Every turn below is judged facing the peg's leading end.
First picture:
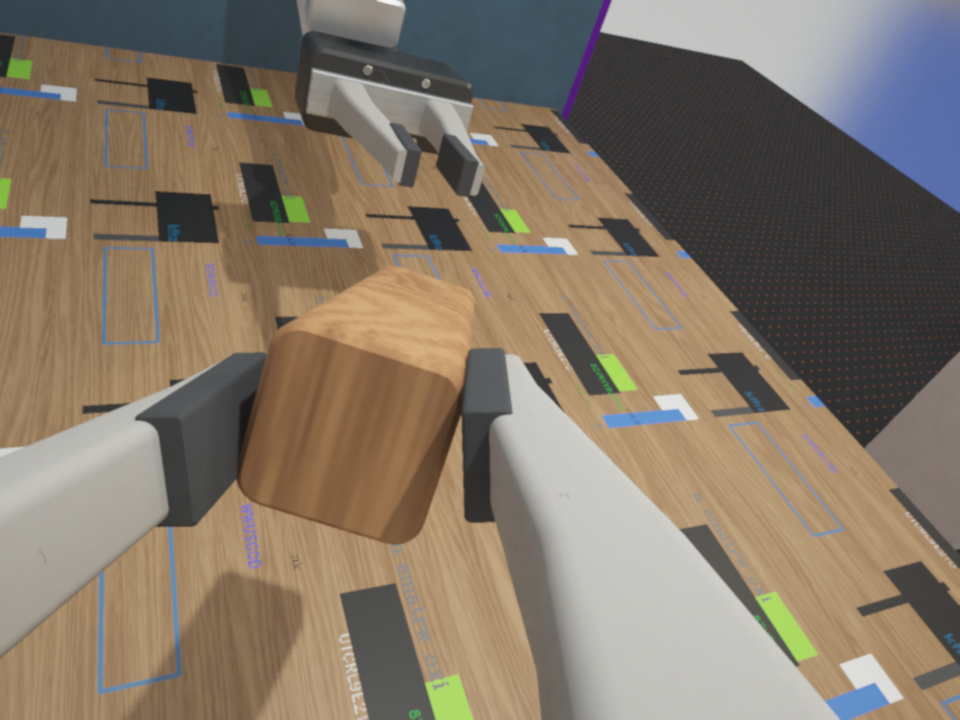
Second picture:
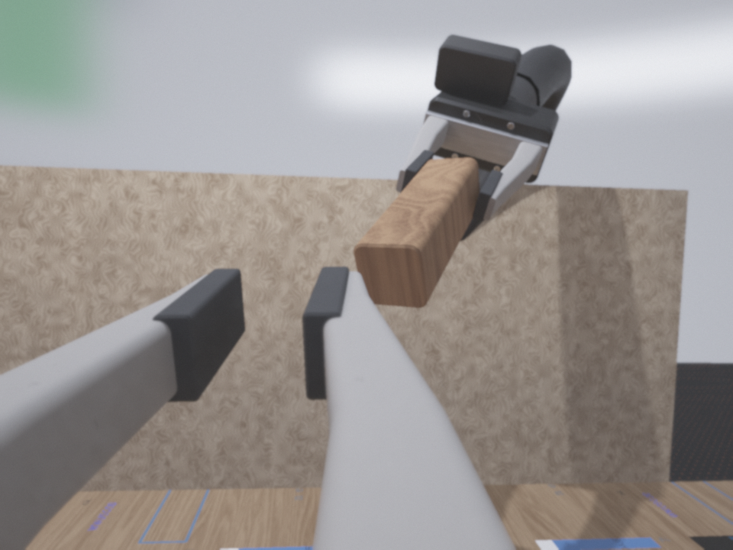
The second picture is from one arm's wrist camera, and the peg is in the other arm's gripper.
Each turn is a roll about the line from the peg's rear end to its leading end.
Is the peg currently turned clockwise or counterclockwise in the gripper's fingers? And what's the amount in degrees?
19.4 deg counterclockwise

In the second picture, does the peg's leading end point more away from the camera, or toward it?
toward
